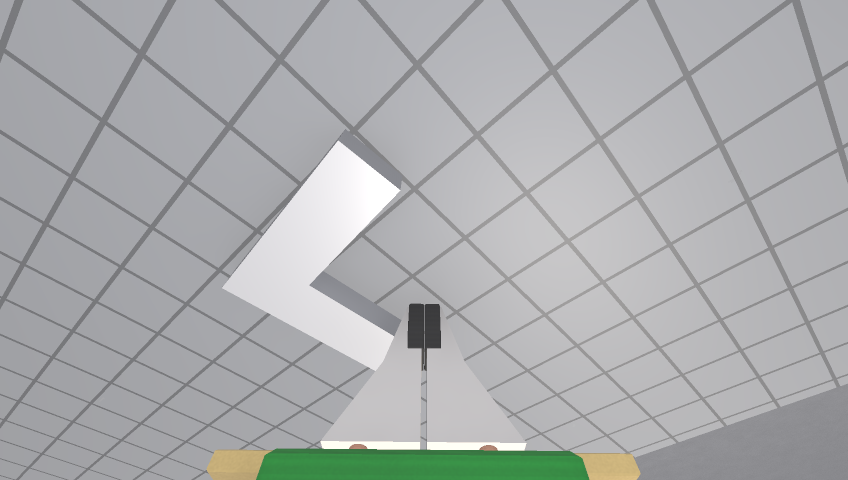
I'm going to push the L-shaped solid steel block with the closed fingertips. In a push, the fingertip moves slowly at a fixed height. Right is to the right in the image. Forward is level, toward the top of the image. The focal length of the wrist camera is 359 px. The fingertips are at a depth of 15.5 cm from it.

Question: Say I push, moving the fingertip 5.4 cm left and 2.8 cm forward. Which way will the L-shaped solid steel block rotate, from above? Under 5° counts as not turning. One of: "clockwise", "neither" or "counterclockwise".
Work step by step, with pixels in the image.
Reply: The push goes from (424, 314) to (284, 262).
In the image, it goes mostly left.
The center of mass is at (326, 275).
The push's line passes through the center of mass.
Pushing left, through the center of mass, slides it with almost no turn.
Answer: neither
